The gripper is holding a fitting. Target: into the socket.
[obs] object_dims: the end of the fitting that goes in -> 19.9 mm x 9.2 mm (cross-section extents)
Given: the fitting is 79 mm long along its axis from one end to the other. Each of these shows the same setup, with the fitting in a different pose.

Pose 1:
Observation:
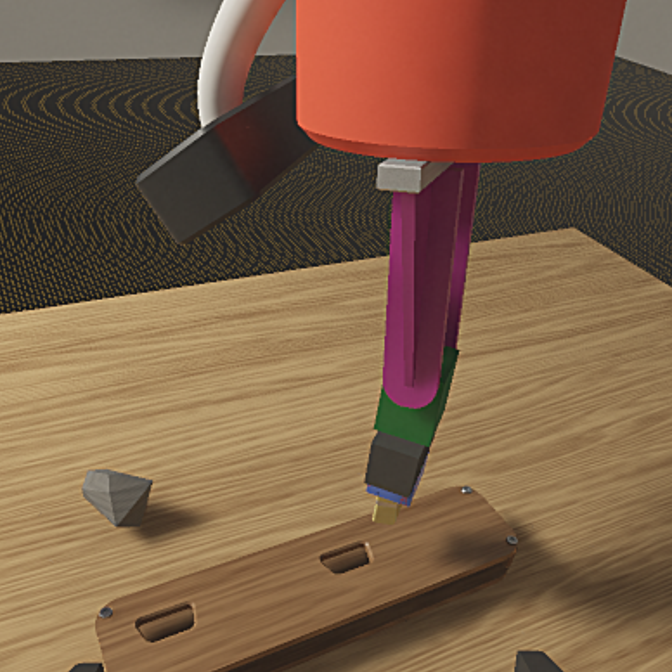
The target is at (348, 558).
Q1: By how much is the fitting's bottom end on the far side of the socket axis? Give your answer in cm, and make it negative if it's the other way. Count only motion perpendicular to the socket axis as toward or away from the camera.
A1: 1.07

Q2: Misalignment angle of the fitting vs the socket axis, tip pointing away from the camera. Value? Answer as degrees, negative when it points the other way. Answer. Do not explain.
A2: 2

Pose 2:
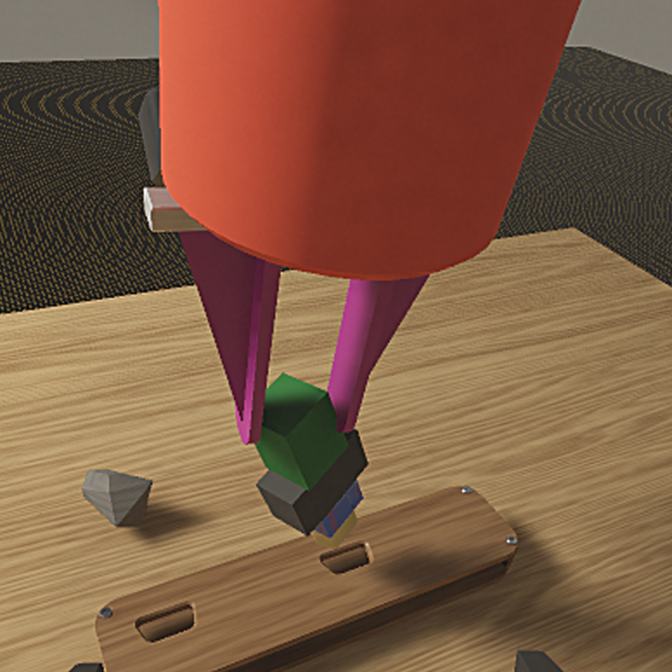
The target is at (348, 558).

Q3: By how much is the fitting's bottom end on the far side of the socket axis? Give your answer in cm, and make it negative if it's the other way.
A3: -0.38

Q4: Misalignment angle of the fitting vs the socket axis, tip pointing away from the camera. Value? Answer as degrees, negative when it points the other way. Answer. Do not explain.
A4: 11

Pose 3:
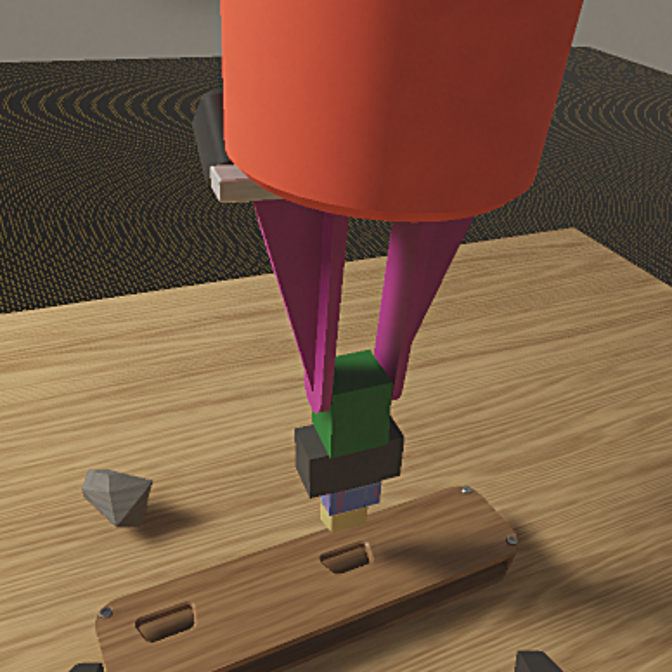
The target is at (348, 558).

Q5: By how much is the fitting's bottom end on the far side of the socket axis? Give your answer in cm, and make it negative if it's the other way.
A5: 0.47

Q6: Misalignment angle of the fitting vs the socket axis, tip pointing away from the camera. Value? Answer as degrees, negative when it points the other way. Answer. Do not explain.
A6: 2

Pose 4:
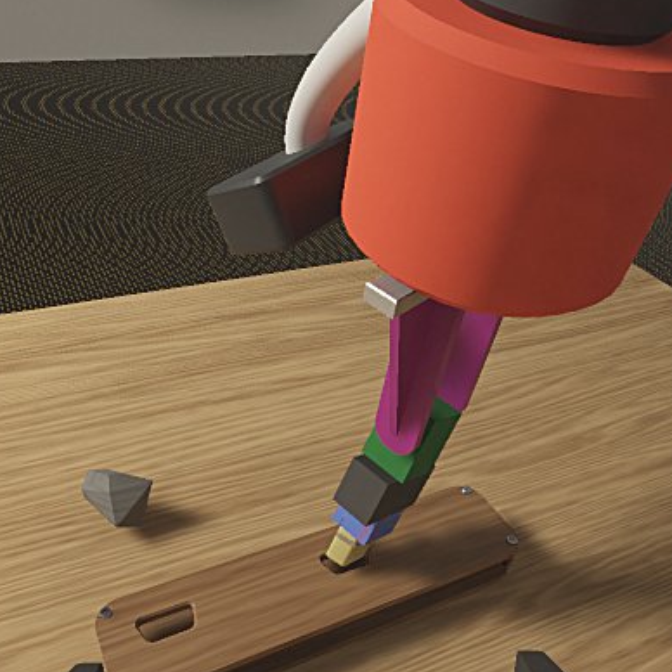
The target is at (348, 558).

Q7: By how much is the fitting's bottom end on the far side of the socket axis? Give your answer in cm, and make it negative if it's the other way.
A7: -0.20

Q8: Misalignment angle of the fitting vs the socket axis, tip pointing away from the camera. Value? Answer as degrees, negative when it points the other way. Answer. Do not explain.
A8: -14

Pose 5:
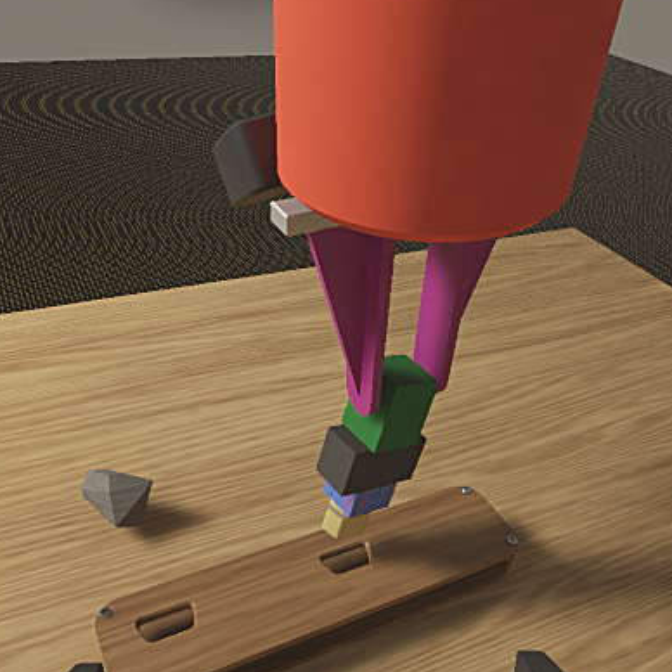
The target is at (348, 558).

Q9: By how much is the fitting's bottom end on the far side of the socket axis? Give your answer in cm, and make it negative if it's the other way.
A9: 0.54

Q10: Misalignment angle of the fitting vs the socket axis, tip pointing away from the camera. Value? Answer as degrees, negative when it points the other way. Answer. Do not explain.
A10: -9

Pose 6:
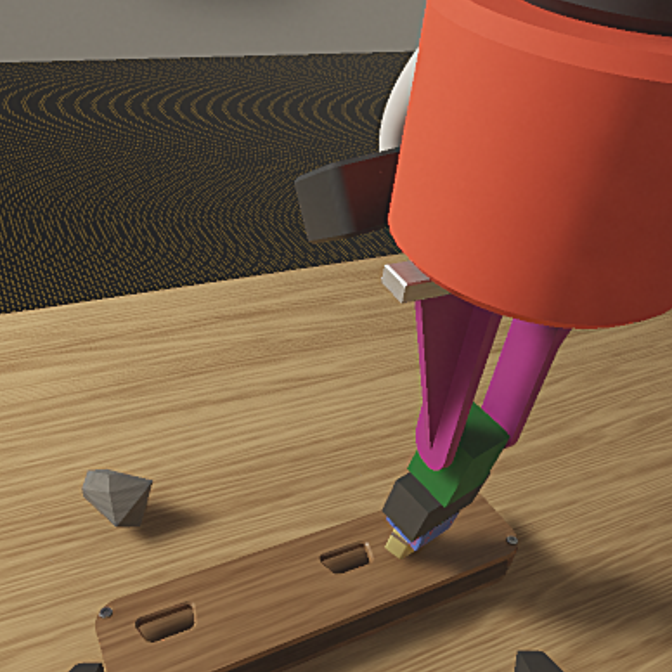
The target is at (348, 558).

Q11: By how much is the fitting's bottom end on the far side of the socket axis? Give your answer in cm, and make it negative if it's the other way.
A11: 1.19

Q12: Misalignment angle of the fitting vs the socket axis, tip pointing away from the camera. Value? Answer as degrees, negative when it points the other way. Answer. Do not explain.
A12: 6

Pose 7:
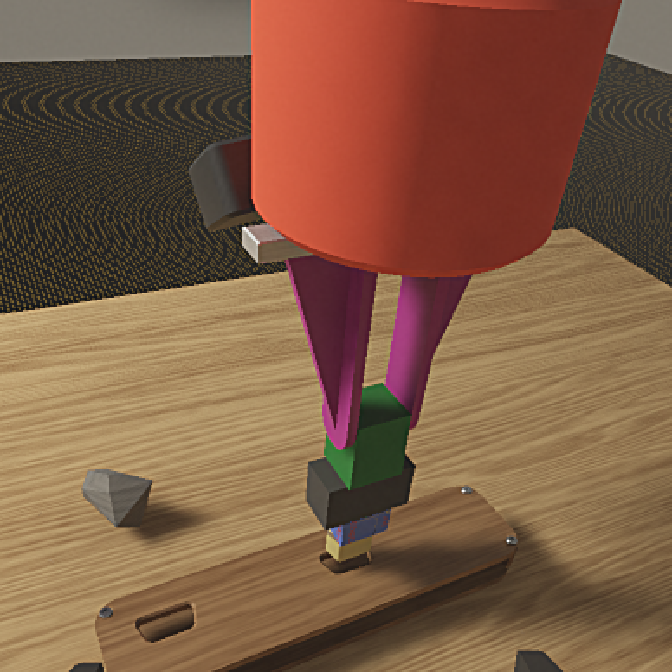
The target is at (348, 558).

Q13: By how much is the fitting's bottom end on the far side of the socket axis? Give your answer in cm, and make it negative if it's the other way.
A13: 0.00

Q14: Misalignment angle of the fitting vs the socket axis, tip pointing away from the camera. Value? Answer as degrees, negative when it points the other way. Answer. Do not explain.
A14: 0

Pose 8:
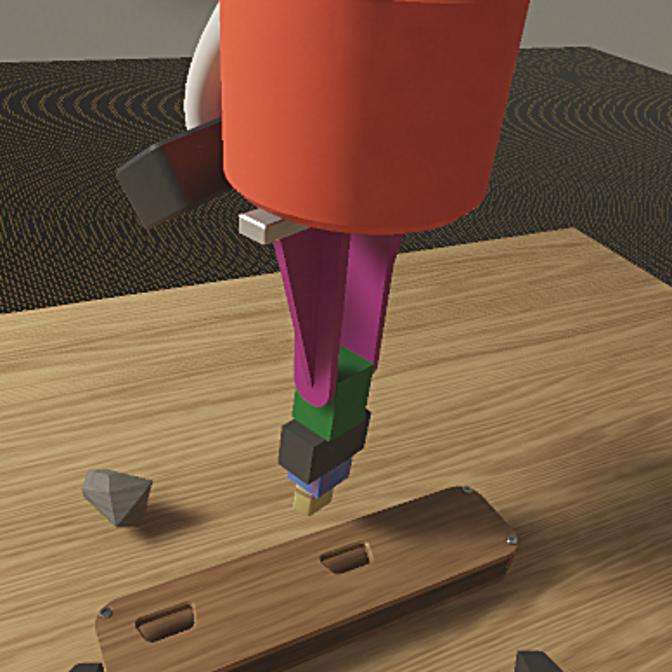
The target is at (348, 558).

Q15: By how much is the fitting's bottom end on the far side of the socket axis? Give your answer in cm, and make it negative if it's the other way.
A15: 2.85

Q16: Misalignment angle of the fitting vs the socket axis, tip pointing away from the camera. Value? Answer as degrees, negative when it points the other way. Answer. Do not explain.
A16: -2
